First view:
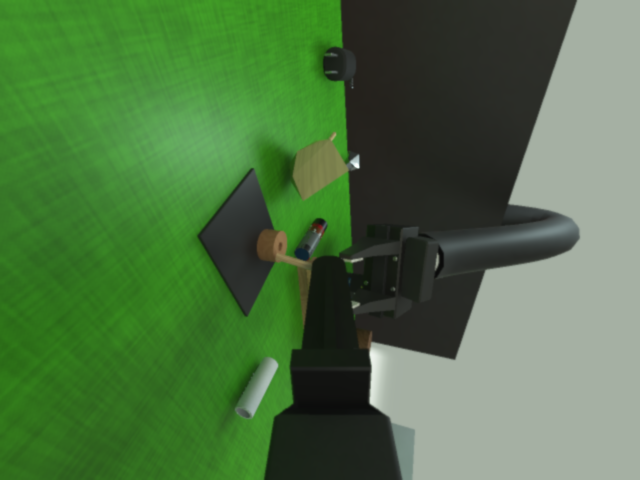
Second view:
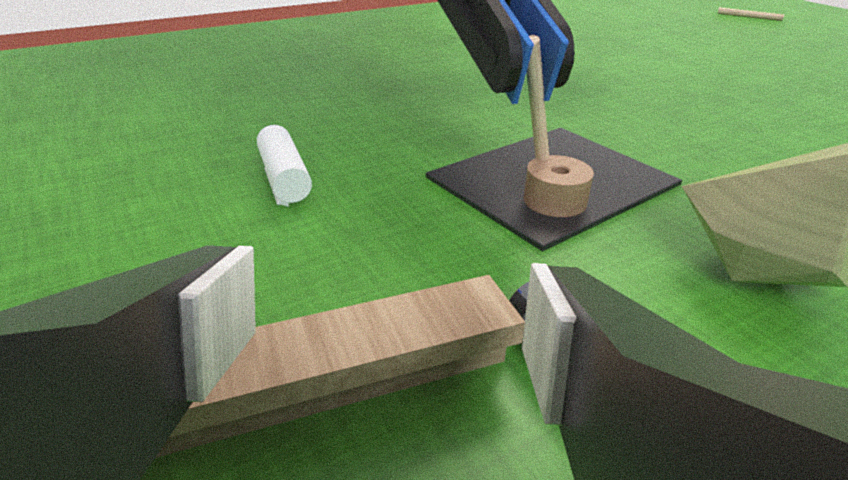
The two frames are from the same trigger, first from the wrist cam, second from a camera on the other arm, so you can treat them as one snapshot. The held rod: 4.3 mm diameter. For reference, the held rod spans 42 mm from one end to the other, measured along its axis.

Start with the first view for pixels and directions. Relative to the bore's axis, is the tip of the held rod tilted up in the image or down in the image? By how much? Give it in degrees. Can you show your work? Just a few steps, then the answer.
Tip at (276, 256)
20 mm back along its center line: (307, 265)
If it were straight, that would be at (307, 260)
The difference has a component of 5.6 px down in the image
At about 1.69 px/mm, that's 5.6 / 1.69 = 3.3 mm
Its rear end leans asin(3.3 / 20) = 9° that way, so its tip points up in the image
Final answer: 9° up
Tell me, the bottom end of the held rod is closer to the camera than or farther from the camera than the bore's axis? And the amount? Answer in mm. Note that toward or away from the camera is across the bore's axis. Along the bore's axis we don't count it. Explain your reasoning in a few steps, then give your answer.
The first view: tip at (276, 256), bore at (280, 246)
The second view: tip at (542, 155), bore at (560, 169)
Let g be the gap along the axis, d the offset away from the first view's camera, and s the offset downward in the first view
s ≈ 6.1 mm
In the first view it looks -1.7 mm out along the axis: 0.91 g + 0.41 d - 0.01 s = -1.7
In the second view it looks 3.5 mm out along the axis: 0.9 g - 0.44 d - 0.01 s = 3.5
Solving: g = 1.0 mm, d = -6.1 mm
Final answer: 6.1 mm closer
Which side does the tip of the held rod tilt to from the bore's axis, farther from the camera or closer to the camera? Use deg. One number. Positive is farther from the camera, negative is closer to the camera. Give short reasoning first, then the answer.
If it were straight, the held rod would be seen about 65° from end-on
It's seen about 85° from end-on
Its rear end leans 85 - 65 = 20° farther from the camera, so its tip points closer to the camera
Final answer: -20
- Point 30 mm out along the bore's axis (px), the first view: (326, 252)
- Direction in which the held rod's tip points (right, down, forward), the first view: [-0.95, -0.30, -0.02]
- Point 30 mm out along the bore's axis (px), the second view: (576, 72)
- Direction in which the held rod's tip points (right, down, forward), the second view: [0.22, 0.62, 0.75]
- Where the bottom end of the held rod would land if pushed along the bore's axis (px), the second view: (541, 158)
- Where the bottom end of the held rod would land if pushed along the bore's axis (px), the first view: (274, 255)
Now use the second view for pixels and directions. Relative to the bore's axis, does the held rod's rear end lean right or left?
Left
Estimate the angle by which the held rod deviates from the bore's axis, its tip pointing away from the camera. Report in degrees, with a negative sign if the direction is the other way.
+20
